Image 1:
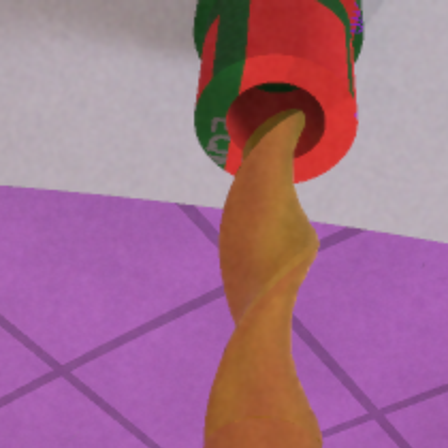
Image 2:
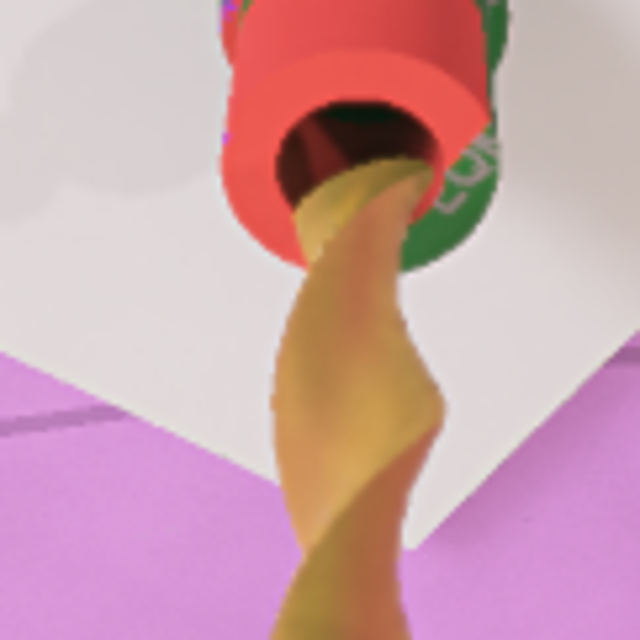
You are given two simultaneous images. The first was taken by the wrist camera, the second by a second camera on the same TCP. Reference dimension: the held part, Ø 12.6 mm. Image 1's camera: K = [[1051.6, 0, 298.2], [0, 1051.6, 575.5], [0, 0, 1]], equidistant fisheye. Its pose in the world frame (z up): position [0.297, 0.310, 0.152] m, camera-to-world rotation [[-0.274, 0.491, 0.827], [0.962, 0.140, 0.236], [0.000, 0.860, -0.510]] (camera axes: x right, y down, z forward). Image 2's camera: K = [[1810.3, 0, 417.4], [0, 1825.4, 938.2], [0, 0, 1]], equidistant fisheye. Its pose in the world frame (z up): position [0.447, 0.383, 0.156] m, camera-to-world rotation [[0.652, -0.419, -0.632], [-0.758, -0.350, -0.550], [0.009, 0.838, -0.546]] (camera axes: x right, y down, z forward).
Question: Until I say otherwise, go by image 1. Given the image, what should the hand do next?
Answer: It's lined up and straight, so guide it straight in.
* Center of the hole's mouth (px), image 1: (275, 122)
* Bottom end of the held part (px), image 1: (272, 138)
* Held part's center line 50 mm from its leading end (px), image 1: (263, 412)
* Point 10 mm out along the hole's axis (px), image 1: (274, 164)
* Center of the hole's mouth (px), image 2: (359, 169)
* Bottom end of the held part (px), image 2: (363, 197)
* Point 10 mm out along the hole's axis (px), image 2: (358, 237)
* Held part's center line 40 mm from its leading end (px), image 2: (357, 538)
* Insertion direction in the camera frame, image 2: [-0.01, -0.84, 0.55]
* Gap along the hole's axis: 4 mm
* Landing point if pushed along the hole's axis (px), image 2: (363, 170)
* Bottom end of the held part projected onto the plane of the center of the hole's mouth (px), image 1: (273, 122)
